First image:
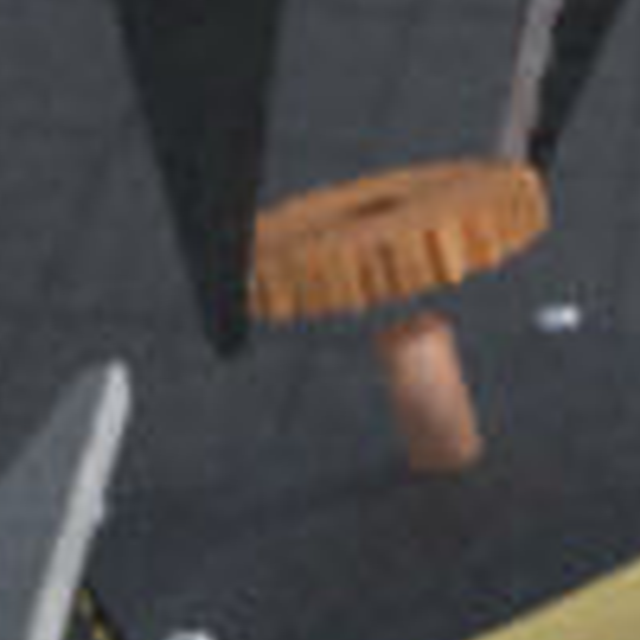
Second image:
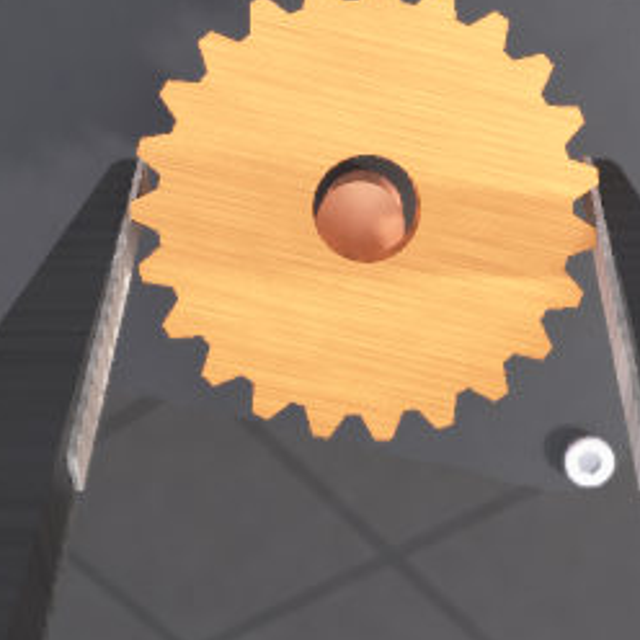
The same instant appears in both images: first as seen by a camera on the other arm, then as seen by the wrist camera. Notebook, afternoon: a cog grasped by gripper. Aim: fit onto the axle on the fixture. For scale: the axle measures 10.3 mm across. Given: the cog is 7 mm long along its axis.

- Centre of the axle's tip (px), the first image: (409, 330)
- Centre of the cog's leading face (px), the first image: (379, 259)
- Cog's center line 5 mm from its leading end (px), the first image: (371, 225)
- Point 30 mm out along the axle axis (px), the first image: (353, 128)
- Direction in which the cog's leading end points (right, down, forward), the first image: [0.22, 0.92, 0.32]
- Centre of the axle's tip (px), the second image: (359, 225)
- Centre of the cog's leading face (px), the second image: (364, 203)
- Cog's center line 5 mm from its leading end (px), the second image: (366, 207)
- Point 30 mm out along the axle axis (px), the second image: (355, 260)
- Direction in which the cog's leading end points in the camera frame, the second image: [-0.04, -0.05, 1.00]
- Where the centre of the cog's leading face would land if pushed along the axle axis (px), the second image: (365, 195)
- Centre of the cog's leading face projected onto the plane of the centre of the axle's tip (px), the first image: (398, 326)
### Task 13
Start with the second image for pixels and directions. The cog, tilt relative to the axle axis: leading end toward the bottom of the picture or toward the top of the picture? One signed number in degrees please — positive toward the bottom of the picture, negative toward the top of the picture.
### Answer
1
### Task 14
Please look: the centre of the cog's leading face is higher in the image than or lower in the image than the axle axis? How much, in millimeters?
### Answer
Higher, 3.6 mm
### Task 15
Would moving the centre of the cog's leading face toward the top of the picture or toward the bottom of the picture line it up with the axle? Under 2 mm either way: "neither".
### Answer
Down
